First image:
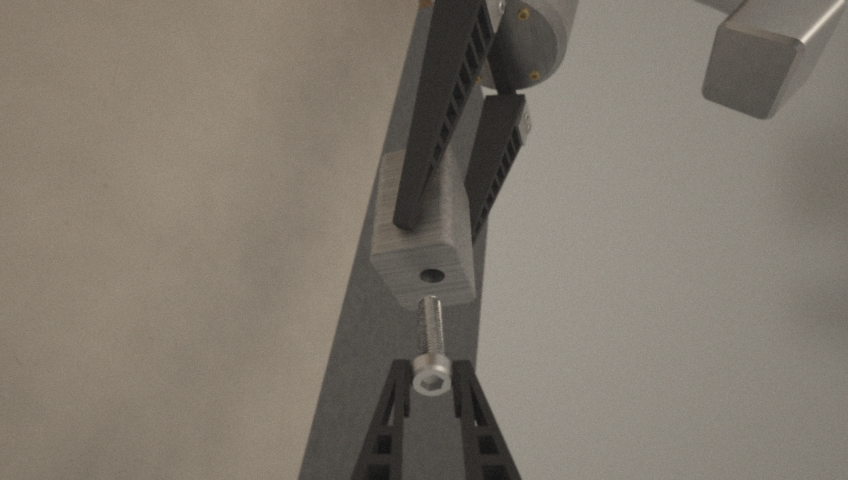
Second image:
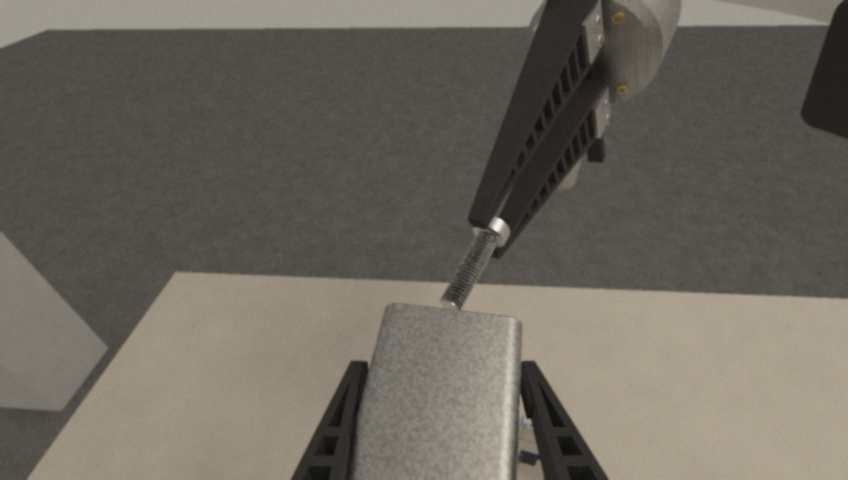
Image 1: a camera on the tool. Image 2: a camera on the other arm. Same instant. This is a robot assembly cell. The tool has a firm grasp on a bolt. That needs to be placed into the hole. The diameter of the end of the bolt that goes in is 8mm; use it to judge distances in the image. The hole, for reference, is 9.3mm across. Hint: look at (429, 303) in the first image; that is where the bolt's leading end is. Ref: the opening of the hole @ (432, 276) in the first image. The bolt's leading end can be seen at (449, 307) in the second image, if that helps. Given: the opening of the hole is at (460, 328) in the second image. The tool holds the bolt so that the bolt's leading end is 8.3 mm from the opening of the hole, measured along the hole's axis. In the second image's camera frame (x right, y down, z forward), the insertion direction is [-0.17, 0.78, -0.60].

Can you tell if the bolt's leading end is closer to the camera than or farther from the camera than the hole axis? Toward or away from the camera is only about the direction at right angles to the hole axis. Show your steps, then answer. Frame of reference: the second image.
The second image: tip at (449, 307), hole at (460, 328)
The first image: tip at (429, 303), hole at (432, 276)
Let g be the gap along the axis, d the offset away from the second image's camera, and s the offset to the right in the second image
s ≈ -4.4 mm
In the second image it looks 6.3 mm out along the axis: 0.9 g - 0.44 d - 0.01 s = 6.3
In the first image it looks -1.0 mm across the axis (right is positive): -0.93 d - 0.36 s = -1.0
Solving: g = 8.3 mm, d = 2.8 mm
Final answer: farther
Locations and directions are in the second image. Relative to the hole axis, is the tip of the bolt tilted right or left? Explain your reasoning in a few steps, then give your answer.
Tip at (449, 307)
30 mm back along its center line: (488, 236)
If it were straight, that would be at (460, 236)
The difference has a component of 27.6 px right
At about 2.77 px/mm, that's 27.6 / 2.77 = 10.0 mm
Its tail end leans asin(10.0 / 30) = 19° that way, so its tip points left
Final answer: left
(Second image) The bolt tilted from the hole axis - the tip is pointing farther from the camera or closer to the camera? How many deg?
farther, 10°
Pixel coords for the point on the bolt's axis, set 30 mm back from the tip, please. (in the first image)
(431, 368)
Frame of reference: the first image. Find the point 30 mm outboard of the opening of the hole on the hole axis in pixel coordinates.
(432, 356)
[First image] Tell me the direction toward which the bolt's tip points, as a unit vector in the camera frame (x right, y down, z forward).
[-0.01, -0.50, 0.87]
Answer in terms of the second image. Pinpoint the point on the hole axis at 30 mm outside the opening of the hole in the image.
(470, 251)
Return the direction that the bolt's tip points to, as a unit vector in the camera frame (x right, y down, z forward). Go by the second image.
[-0.49, 0.77, -0.40]
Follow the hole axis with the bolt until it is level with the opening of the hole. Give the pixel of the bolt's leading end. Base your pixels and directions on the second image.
(445, 330)
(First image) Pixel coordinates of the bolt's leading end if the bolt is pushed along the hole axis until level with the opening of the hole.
(429, 283)
